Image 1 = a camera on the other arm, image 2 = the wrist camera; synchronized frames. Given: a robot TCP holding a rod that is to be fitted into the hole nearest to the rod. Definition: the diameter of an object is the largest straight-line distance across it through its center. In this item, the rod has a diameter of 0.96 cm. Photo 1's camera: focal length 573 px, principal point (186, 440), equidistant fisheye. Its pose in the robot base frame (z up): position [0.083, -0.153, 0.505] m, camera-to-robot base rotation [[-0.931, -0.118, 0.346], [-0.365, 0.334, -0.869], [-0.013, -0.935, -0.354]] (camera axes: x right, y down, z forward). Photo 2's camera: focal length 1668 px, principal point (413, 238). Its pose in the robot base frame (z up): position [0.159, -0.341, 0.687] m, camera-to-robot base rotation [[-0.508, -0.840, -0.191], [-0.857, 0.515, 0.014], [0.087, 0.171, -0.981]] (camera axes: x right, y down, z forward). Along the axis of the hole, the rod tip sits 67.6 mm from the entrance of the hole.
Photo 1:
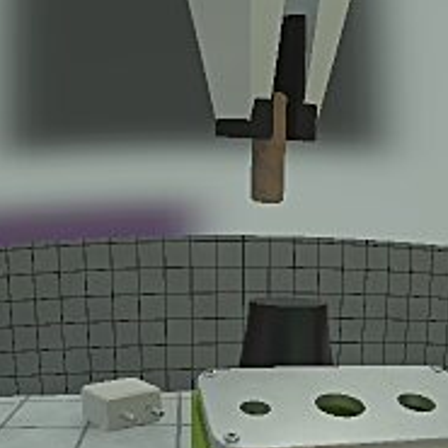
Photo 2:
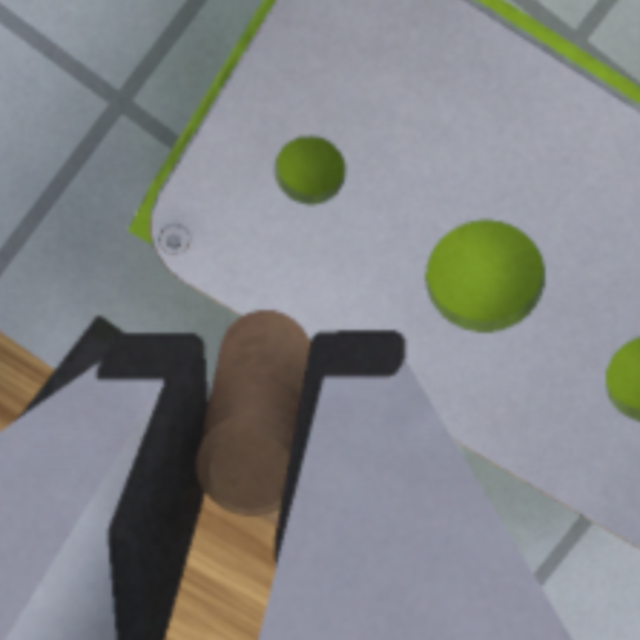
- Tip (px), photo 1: (266, 202)
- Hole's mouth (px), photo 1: (255, 407)
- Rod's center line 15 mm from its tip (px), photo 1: (268, 152)
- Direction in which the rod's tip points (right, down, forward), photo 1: [-0.01, 0.90, 0.44]
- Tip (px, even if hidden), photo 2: (266, 349)
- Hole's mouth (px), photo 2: (310, 170)
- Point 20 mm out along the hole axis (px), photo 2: (299, 212)
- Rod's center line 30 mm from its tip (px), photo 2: (252, 458)
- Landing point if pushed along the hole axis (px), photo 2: (310, 170)
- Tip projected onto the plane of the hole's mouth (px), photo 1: (255, 407)
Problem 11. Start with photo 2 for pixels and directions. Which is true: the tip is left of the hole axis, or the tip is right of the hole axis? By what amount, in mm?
0.0 mm
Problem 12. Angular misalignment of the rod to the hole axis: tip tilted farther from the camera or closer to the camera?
Farther
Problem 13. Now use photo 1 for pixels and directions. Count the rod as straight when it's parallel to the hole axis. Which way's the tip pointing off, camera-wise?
Toward the camera.
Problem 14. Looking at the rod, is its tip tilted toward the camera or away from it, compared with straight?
toward
